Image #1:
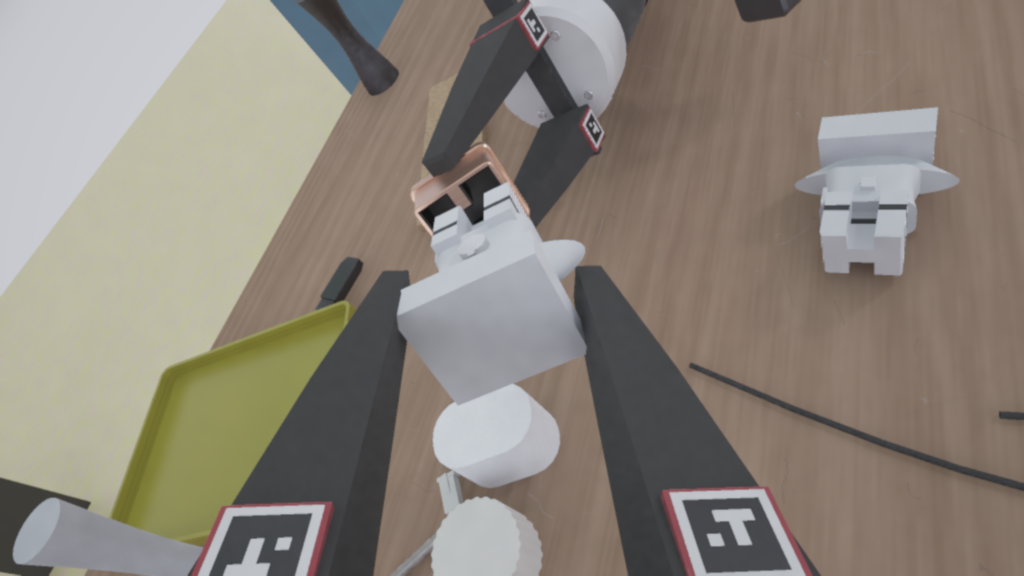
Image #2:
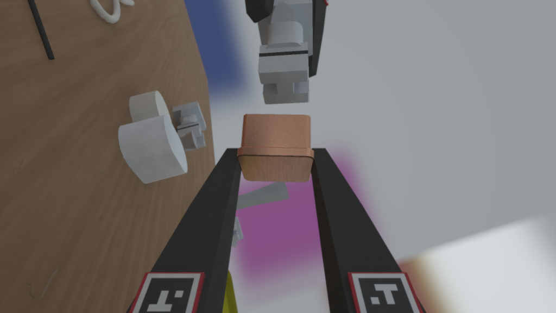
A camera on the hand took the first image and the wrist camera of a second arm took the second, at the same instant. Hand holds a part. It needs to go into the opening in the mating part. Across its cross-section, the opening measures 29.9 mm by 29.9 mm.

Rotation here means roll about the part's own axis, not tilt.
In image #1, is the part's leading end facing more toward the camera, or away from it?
Away

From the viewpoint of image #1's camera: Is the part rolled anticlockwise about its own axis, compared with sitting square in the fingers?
Yes

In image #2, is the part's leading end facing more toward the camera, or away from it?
Toward
